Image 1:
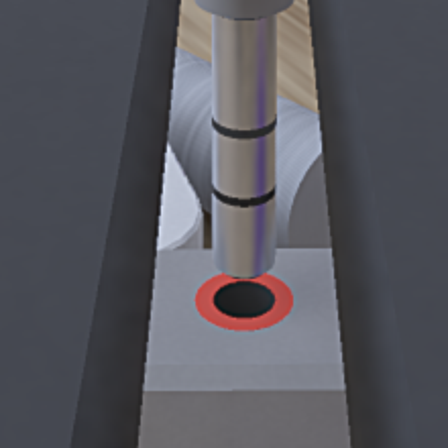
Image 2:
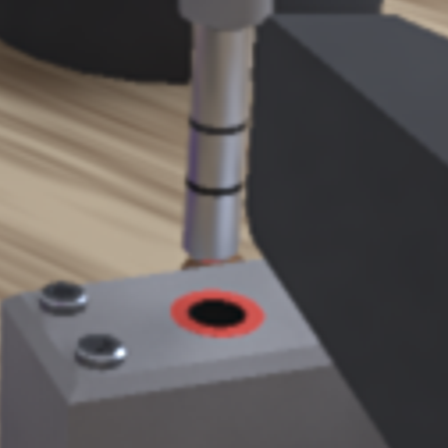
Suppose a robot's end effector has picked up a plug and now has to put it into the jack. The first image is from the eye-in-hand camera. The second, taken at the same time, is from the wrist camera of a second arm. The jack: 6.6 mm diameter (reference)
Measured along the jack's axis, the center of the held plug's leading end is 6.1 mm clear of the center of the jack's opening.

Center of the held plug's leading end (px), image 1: (244, 267)
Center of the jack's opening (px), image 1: (244, 299)
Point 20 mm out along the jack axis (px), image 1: (244, 131)
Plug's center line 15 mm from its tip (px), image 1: (244, 136)
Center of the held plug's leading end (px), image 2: (209, 253)
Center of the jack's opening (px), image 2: (217, 313)
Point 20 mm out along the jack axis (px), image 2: (227, 156)
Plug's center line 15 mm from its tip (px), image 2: (217, 135)
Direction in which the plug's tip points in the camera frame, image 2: [0.05, 0.89, 0.46]
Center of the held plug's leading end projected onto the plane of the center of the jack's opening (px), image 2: (206, 300)
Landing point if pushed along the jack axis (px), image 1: (244, 318)

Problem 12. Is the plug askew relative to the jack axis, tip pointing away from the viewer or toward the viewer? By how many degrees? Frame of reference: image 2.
0.0°

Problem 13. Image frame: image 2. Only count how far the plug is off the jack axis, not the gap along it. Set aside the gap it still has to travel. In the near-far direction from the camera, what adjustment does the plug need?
Move it nearer the camera.

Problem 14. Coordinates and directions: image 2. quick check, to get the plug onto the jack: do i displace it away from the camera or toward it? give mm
toward the camera, 2.8 mm
